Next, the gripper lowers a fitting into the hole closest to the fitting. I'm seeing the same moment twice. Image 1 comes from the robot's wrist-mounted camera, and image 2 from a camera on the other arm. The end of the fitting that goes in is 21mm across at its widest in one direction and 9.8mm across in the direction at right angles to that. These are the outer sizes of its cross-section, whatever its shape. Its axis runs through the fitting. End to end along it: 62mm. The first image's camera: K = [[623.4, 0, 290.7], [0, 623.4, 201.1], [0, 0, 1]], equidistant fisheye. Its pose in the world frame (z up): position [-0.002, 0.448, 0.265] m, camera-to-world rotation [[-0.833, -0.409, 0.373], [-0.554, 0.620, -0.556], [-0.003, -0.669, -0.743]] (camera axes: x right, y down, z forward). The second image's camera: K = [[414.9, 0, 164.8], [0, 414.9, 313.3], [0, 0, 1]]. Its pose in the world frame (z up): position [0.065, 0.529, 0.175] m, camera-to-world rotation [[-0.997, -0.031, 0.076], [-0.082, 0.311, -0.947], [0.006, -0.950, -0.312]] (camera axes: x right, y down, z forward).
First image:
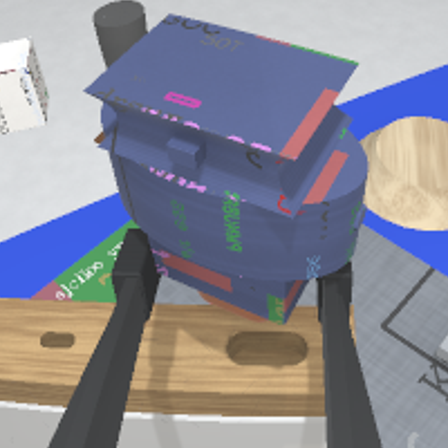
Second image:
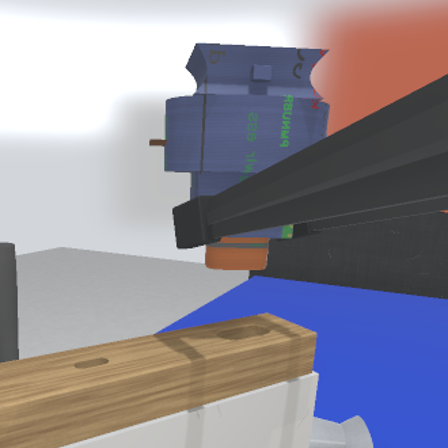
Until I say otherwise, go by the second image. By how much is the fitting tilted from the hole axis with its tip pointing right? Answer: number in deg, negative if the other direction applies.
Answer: -1
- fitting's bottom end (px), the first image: (239, 296)

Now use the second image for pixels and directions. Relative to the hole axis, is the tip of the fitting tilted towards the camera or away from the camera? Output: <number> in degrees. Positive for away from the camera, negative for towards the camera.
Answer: -1
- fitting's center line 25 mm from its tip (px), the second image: (241, 190)

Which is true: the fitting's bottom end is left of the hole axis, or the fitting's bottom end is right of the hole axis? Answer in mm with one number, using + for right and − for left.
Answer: -4
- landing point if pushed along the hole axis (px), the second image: (231, 334)

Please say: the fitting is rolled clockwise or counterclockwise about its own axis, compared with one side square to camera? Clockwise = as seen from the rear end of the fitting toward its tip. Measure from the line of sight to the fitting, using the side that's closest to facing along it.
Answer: counterclockwise
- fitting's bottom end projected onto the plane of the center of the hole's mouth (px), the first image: (245, 346)
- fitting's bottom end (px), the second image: (235, 267)
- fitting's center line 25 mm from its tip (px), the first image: (233, 226)

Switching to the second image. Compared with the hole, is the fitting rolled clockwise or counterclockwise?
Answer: clockwise

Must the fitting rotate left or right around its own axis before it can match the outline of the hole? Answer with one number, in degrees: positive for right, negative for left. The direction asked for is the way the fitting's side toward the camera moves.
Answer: +24

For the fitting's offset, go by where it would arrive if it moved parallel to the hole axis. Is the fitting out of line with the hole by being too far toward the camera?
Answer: Yes

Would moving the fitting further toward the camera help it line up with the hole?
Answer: No

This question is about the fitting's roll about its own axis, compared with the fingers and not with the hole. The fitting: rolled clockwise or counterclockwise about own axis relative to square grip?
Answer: clockwise
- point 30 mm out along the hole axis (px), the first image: (261, 282)
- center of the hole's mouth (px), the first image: (266, 347)
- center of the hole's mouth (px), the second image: (243, 331)
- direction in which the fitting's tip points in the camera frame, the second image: [-0.03, 0.95, 0.30]
